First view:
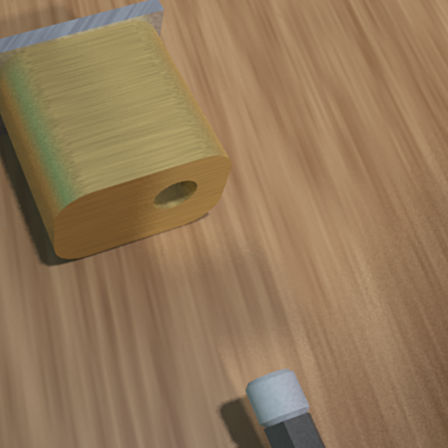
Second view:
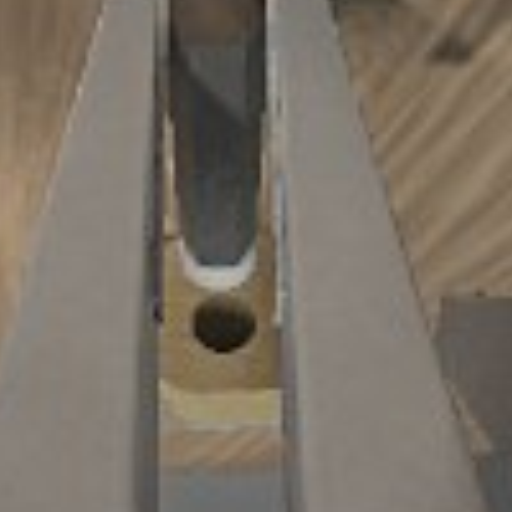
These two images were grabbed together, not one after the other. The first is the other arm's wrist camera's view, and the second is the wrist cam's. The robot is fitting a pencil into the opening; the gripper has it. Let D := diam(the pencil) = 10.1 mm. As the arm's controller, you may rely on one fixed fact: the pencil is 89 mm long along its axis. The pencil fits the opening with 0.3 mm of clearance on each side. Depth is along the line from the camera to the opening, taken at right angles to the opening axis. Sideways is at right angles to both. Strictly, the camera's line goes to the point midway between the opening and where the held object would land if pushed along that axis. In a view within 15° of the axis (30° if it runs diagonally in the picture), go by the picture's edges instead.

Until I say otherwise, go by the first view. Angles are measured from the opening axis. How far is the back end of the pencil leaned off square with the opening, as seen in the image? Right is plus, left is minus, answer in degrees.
-4°

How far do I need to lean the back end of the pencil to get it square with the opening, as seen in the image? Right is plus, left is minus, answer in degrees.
4°

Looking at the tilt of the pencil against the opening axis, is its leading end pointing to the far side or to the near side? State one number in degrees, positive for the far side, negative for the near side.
-5

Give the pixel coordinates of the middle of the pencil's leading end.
(267, 376)

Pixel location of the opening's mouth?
(175, 195)

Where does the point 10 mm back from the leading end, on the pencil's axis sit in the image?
(289, 426)

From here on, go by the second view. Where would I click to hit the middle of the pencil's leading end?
(218, 259)

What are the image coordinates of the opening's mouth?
(223, 323)

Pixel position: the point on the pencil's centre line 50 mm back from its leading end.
(217, 89)

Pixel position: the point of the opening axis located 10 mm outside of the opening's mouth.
(222, 311)

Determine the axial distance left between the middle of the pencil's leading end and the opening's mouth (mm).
44.2 mm

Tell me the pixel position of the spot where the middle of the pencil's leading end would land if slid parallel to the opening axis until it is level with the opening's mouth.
(224, 323)

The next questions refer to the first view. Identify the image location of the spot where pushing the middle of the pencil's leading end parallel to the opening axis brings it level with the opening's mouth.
(174, 195)

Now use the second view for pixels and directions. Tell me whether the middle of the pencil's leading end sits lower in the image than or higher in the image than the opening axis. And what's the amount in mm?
higher, 0.1 mm

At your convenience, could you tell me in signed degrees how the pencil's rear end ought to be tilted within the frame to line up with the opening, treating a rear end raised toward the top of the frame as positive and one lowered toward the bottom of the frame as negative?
-6°

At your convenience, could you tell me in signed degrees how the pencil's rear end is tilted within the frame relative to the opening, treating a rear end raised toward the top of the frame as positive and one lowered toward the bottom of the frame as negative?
+6°
